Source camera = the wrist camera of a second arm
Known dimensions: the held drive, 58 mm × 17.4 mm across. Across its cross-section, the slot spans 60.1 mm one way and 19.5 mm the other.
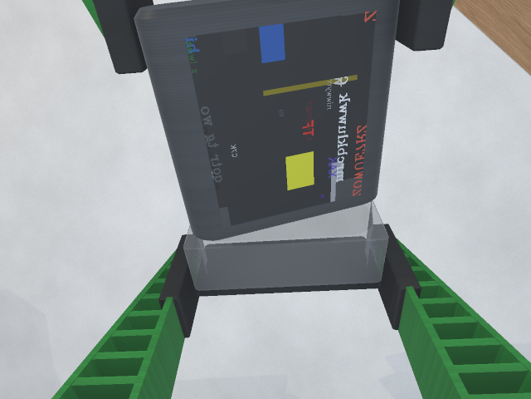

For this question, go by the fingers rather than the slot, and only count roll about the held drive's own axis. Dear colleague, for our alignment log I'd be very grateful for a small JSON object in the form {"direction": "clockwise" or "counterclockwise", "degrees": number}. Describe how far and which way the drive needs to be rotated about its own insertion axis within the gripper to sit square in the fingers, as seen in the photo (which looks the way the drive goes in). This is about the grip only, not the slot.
{"direction": "clockwise", "degrees": 16}
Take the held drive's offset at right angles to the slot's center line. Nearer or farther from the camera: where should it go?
farther
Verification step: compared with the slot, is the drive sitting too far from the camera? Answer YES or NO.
NO
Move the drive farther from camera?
Yes
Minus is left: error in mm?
1 mm
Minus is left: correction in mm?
-1 mm
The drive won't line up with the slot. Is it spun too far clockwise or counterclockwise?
It's spun 16° too far counterclockwise.
